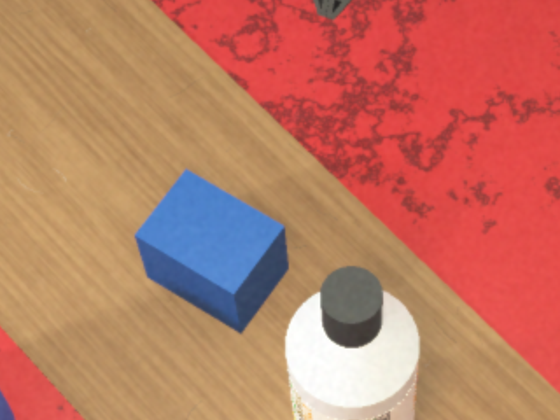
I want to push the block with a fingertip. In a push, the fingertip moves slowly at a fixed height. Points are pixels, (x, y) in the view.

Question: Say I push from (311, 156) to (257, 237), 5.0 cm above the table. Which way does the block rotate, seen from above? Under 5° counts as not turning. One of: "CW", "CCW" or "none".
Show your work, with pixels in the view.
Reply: In the view, it goes mostly down.
The center of mass is at (213, 252). Projected to the push's height, it's at (210, 234).
The push's line passes right of the center of mass.
Pushing down, right of the center of mass, turns it clockwise.
Answer: CW
